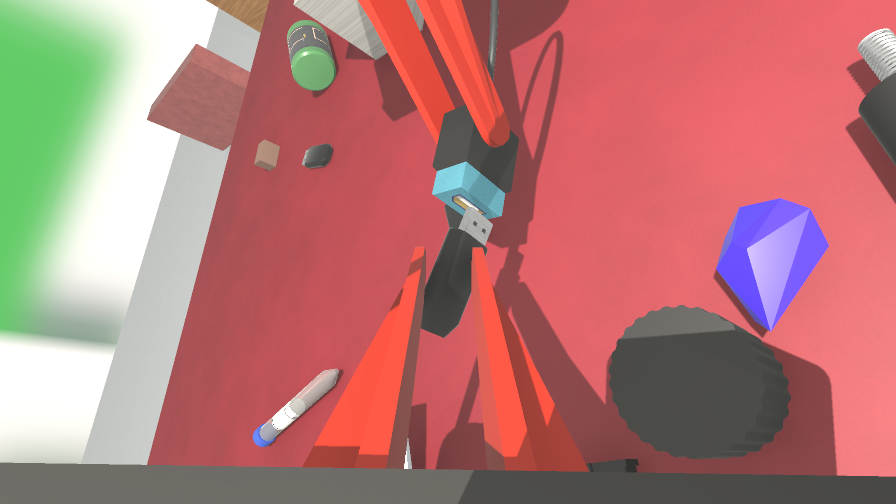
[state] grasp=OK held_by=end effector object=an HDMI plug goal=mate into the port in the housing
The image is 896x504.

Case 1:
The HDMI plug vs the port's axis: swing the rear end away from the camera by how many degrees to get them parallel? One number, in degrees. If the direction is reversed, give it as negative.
-11
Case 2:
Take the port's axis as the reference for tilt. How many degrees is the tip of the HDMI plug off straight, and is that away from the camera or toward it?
11°, toward the camera
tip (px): (478, 215)
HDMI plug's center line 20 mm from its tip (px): (457, 267)
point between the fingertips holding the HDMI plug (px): (448, 263)
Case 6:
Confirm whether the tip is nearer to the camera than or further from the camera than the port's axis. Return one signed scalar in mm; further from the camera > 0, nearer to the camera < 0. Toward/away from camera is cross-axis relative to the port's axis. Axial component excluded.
-6.9
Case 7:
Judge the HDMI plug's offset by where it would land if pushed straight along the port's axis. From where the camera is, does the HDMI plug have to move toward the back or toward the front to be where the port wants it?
back
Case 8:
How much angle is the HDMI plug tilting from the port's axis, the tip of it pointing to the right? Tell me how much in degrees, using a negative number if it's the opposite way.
+11
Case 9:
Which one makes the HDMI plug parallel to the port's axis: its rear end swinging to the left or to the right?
right
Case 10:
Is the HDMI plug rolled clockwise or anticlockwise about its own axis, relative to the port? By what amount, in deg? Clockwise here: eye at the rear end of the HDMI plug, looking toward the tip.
9° clockwise
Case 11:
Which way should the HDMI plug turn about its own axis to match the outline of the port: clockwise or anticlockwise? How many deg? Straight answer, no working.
9° anticlockwise
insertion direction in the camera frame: [0.18, -0.91, 0.37]
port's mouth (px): (467, 205)
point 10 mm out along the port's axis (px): (462, 230)
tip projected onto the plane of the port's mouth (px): (481, 199)
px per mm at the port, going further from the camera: 1.3
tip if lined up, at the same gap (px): (464, 221)
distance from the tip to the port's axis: 8.3 mm
